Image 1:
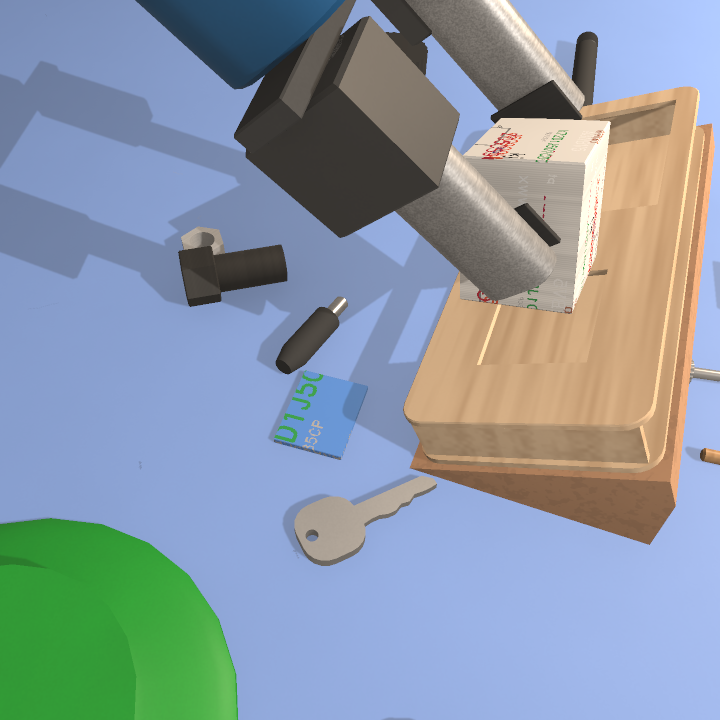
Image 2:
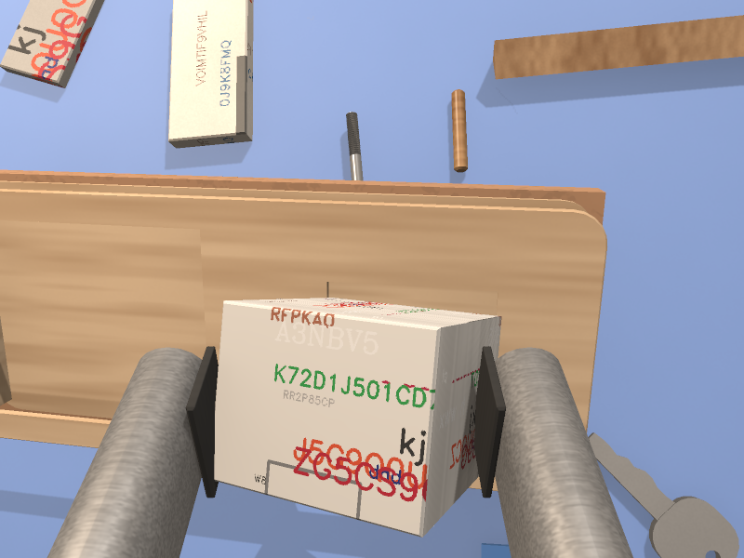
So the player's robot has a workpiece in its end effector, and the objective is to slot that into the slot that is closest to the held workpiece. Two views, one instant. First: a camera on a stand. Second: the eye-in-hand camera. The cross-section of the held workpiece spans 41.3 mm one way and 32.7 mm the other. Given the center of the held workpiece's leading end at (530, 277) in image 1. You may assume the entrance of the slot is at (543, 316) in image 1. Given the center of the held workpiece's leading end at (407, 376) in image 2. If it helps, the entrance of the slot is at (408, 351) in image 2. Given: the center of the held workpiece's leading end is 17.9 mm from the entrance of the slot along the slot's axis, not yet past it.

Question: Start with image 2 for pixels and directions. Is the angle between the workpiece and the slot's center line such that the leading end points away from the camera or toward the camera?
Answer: away

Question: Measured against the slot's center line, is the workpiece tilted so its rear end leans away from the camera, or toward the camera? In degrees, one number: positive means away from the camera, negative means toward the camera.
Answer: -10

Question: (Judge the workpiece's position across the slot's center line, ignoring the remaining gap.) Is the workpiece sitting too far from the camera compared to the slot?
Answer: No

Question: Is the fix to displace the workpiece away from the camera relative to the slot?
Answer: Yes

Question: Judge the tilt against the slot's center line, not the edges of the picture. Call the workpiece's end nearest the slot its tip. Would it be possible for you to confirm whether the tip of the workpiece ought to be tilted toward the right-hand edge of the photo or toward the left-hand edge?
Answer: It ought to be tilted toward the left-hand edge.

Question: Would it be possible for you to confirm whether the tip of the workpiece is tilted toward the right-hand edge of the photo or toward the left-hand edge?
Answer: It is tilted toward the right-hand edge.
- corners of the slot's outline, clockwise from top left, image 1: (507, 278), (607, 269), (586, 362), (476, 365)
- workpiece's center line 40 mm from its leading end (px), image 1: (538, 149)
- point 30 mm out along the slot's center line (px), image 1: (520, 243)
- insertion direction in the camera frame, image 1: [0.39, 0.70, 0.60]
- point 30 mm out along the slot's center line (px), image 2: (392, 401)
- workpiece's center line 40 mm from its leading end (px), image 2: (323, 406)
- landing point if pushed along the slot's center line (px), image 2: (415, 349)
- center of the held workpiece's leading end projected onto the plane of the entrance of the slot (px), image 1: (544, 319)
